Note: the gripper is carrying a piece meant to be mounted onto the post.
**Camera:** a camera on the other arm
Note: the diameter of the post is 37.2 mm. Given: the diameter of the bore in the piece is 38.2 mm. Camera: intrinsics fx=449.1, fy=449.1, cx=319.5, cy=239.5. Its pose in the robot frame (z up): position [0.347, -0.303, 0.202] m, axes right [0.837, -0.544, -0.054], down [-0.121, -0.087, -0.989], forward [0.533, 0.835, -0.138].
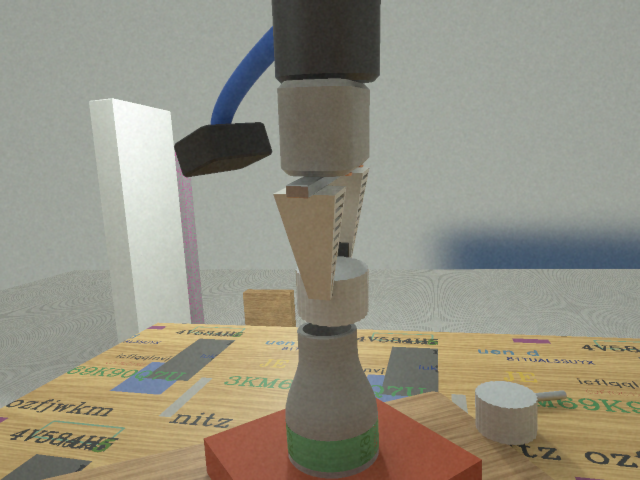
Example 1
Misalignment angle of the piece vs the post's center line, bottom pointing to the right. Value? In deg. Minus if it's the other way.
-2
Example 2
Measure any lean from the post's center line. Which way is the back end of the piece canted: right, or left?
It's canted right.
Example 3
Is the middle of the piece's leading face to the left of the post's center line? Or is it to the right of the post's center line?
Right
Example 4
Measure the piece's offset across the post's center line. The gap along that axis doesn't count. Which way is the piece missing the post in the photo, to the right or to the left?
It's missing it to the right.
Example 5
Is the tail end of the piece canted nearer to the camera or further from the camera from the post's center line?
Nearer
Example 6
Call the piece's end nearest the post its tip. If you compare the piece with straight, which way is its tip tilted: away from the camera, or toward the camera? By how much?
Away from the camera, 8 degrees
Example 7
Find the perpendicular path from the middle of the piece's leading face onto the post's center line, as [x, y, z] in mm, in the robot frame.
[-4.4, 0.9, 0.0]
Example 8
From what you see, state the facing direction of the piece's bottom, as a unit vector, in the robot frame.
[0.05, 0.14, -0.99]
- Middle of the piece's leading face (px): x=332, y=310
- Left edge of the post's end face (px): x=298, y=328
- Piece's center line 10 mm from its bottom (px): x=332, y=295
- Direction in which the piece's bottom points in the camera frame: [0.02, 0.96, 0.28]
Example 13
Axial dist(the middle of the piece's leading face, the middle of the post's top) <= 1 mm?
No
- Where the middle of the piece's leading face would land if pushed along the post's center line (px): x=333, y=326
